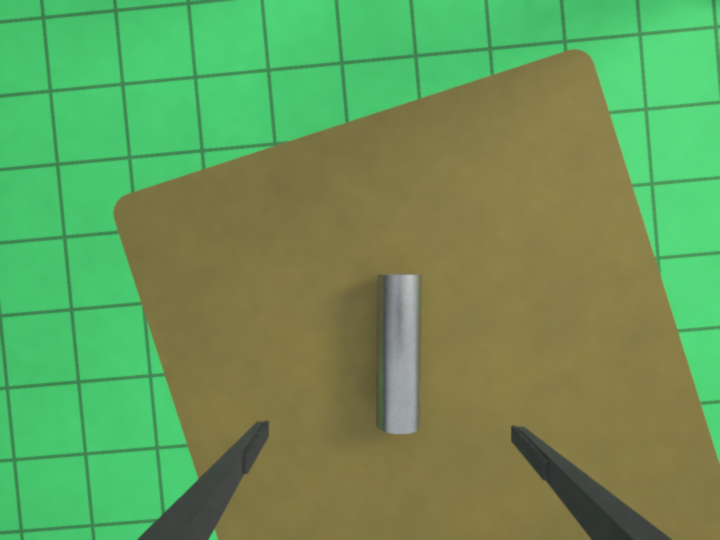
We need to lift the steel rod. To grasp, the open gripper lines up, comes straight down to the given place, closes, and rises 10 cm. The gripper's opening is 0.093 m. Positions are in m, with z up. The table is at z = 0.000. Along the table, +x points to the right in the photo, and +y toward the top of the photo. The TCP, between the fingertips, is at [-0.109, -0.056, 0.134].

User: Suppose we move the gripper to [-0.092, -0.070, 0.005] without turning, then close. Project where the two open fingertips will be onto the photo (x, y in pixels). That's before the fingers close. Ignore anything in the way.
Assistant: [337, 375] and [470, 377]

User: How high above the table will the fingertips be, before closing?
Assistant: 0.005 m

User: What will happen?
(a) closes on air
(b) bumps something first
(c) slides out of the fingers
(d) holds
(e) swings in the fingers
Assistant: d

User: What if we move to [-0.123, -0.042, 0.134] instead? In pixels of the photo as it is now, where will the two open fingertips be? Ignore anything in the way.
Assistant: [234, 391] and [475, 396]

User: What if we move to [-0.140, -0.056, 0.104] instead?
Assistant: [217, 402] and [419, 406]

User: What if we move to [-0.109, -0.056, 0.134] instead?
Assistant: [269, 428] and [510, 433]

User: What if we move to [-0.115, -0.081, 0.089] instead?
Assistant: [279, 442] and [465, 446]
